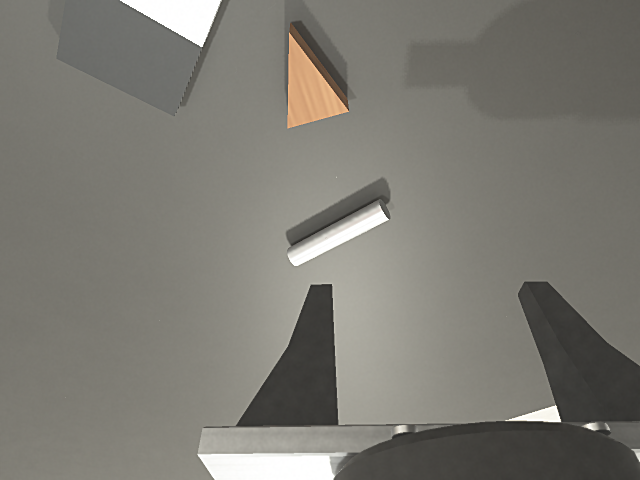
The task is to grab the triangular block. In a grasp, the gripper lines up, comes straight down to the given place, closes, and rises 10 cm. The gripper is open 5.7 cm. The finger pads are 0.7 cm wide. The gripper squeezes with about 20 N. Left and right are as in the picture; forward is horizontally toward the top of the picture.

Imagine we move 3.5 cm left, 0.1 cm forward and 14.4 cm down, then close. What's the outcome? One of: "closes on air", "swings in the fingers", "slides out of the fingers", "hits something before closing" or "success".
success

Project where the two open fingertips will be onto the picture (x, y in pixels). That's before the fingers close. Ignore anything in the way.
(261, 81) and (364, 79)

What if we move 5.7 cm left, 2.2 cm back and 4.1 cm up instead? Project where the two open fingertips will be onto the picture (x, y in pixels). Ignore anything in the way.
(122, 462) and (334, 459)

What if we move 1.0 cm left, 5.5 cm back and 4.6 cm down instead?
(304, 284) and (423, 282)
